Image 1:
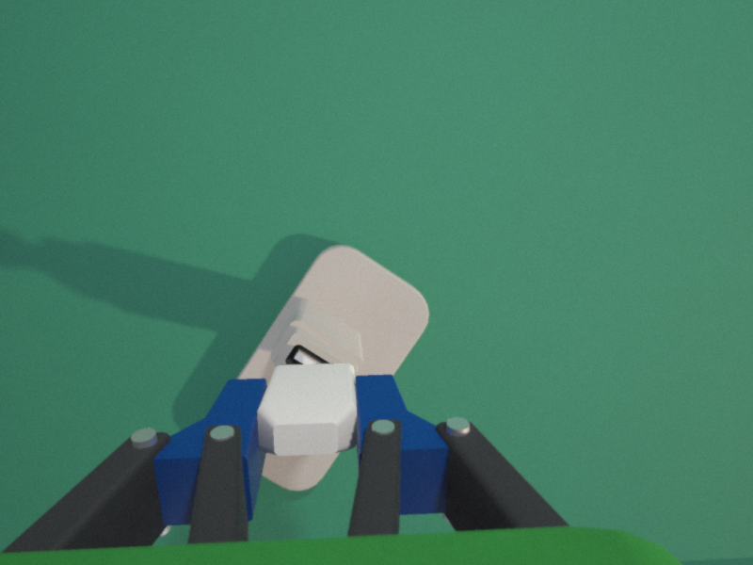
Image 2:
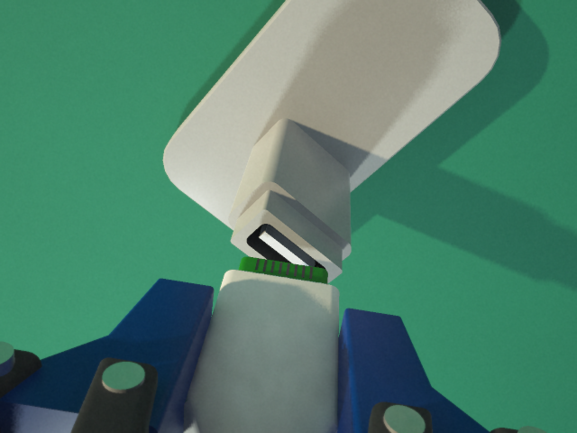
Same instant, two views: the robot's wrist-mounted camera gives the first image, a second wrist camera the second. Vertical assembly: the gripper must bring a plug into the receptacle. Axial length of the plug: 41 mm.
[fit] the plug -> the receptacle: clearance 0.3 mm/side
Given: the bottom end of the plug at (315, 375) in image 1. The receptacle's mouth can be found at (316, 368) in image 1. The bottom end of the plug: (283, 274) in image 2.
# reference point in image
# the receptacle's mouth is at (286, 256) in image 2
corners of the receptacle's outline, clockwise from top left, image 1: (296, 342), (348, 374), (335, 394), (283, 362)
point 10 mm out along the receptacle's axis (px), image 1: (314, 380)
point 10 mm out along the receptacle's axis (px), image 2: (282, 287)
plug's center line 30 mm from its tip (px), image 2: (263, 401)
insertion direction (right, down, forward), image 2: [0.09, -0.54, 0.84]
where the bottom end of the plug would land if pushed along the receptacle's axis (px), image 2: (286, 256)
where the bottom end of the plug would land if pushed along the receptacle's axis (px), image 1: (316, 368)

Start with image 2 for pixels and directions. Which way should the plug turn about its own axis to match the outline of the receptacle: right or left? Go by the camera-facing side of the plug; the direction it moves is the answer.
right

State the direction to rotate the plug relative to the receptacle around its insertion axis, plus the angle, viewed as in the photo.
clockwise, 34.6°
